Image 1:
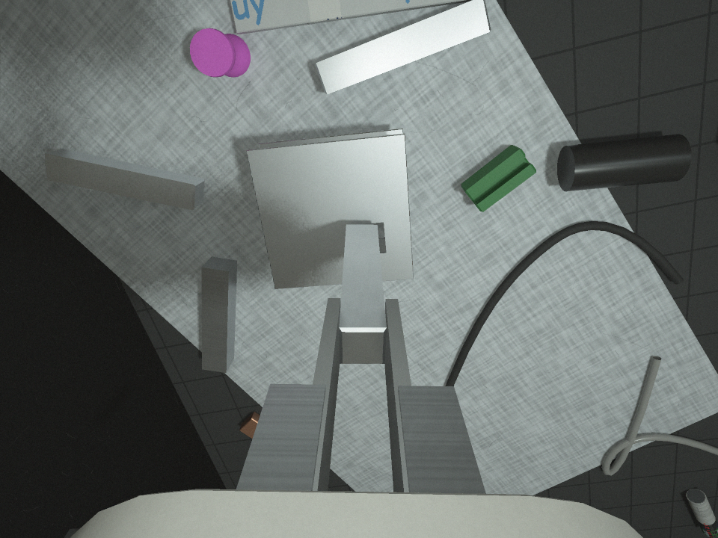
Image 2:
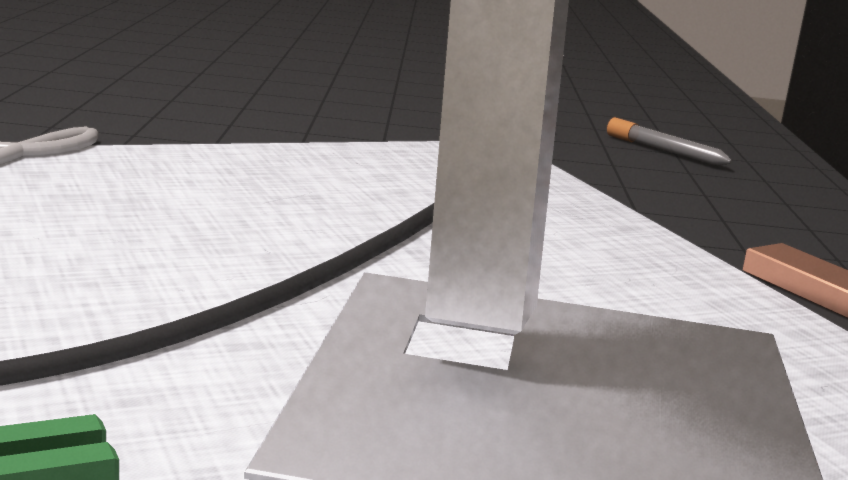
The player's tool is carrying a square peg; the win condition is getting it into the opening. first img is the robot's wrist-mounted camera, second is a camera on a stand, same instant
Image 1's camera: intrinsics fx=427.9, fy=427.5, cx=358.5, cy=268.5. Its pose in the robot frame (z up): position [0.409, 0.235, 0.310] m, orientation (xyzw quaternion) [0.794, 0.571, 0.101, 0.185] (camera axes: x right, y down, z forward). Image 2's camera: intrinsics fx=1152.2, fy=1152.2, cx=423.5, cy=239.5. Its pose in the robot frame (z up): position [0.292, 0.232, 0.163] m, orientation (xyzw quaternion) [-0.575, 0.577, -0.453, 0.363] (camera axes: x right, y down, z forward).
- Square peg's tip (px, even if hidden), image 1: [361, 237]
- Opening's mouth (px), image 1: [368, 239]
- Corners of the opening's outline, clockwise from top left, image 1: [350, 225], [383, 222], [386, 252], [354, 255]
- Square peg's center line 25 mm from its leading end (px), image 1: [361, 258]
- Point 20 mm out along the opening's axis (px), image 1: [367, 251]
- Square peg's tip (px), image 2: [482, 316]
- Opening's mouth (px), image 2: [461, 340]
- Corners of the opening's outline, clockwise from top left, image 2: [419, 314], [515, 329], [507, 369], [403, 353]
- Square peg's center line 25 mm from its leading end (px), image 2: [494, 182]
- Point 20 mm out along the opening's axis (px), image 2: [473, 240]
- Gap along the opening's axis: 7.0 mm
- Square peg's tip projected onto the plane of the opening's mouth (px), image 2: [477, 351]
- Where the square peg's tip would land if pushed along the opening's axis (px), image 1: [362, 233]
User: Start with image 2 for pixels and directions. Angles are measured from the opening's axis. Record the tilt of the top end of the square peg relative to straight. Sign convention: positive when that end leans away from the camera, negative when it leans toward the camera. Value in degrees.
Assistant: 6°
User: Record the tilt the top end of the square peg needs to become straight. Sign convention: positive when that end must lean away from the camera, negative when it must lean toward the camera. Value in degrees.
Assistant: -6°
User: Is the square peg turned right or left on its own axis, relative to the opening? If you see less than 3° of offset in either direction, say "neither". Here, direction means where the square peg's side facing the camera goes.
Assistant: Left
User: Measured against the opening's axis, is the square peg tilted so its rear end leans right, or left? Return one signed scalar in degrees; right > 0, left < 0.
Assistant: -2
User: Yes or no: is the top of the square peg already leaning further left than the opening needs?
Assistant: yes
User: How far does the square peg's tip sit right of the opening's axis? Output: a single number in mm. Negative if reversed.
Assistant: 3.2
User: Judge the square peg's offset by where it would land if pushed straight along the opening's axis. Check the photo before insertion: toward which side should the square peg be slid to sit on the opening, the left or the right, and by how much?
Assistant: The left, 3.2 mm
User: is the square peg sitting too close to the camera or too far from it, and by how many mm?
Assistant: too close to the camera, 3.8 mm
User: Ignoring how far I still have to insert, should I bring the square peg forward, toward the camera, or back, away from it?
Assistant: I should bring it back.
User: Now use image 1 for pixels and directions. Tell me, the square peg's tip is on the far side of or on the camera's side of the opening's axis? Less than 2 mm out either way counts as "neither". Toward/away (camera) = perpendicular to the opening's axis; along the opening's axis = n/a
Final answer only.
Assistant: Camera's side
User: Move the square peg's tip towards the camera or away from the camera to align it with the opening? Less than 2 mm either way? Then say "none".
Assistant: Away
